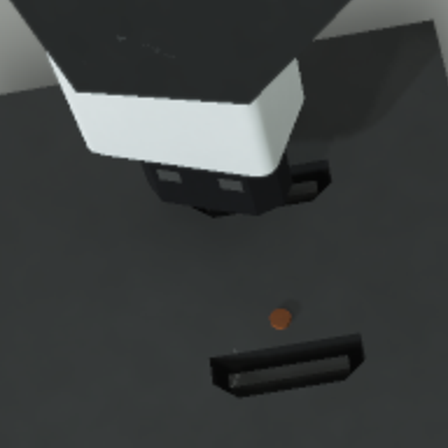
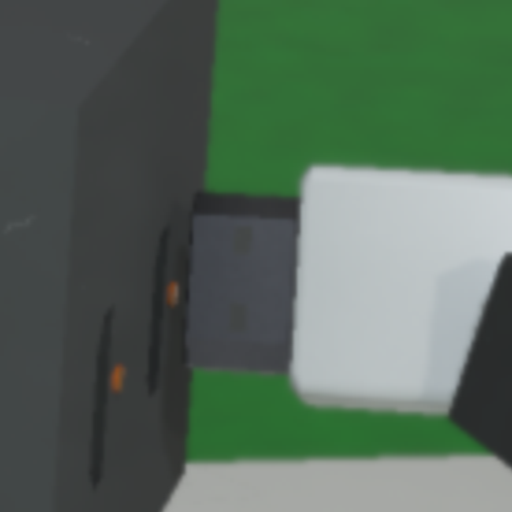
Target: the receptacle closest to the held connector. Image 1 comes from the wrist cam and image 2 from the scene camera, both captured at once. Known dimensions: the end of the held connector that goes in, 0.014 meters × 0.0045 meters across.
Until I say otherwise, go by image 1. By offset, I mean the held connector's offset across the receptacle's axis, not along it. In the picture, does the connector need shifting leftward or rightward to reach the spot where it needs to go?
It needs shifting rightward.

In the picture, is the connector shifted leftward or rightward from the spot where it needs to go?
It's shifted leftward.

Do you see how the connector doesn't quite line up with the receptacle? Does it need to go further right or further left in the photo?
It needs to go further right.

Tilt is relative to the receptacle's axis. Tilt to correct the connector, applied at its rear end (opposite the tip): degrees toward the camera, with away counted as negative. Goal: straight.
4°

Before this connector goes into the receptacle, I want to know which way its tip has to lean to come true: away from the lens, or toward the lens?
Away from the lens

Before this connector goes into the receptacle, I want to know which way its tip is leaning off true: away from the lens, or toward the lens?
Toward the lens

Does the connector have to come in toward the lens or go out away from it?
out

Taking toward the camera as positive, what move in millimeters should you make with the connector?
-1.5 mm

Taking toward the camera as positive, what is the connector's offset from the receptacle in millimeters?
1.5 mm

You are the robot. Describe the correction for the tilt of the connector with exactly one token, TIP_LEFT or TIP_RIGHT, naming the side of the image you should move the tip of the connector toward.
TIP_LEFT

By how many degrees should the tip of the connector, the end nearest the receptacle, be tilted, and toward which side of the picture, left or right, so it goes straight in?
3° to the left

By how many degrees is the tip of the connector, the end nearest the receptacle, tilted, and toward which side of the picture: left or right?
3° to the right

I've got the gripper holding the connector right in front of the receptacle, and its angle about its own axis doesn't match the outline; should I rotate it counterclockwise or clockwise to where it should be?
Rotate it 25° counterclockwise.

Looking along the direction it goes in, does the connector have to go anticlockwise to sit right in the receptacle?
Yes
